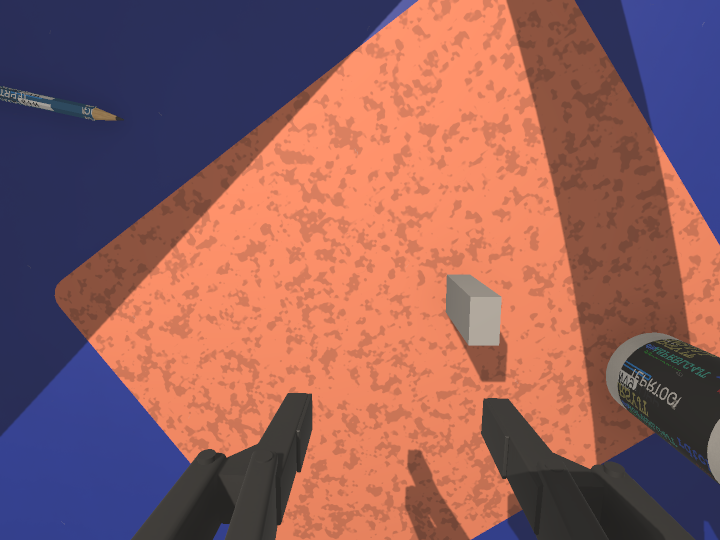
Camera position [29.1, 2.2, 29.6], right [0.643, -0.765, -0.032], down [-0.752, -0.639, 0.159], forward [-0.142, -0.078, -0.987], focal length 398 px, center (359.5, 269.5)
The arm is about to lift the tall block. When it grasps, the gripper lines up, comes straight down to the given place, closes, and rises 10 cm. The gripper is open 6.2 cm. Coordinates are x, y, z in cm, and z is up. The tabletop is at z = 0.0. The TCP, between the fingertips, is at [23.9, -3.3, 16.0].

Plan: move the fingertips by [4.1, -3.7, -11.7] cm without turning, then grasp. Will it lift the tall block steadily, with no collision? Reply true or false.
true

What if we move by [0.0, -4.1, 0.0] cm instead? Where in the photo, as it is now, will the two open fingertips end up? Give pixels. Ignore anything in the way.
[396, 477] and [563, 482]

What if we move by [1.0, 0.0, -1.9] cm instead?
[335, 369] and [486, 373]
